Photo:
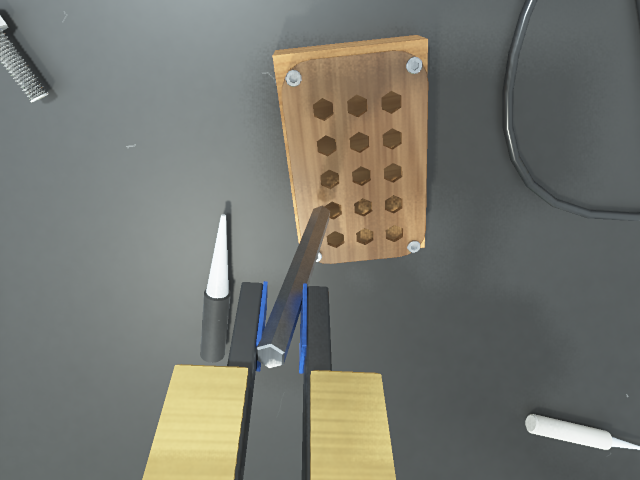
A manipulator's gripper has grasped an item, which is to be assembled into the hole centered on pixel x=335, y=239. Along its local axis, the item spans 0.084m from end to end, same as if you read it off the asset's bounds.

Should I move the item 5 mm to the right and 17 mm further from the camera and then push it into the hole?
Not yet. Swing the item's back end 10° to the right, pivoting on its tip. Roll it 11° anticlockwise, as seen from its back end. Then make that move, and push it straight in.
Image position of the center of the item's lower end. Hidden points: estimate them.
(321, 213)
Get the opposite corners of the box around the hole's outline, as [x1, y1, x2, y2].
[326, 231, 344, 247]
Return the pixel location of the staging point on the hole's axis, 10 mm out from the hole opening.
(336, 251)
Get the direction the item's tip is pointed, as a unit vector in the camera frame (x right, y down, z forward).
[0.15, -0.46, 0.88]
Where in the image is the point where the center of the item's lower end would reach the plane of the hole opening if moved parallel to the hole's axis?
(321, 205)
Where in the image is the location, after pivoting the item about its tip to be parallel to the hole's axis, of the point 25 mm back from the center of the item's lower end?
(323, 244)
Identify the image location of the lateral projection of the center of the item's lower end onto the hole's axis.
(336, 248)
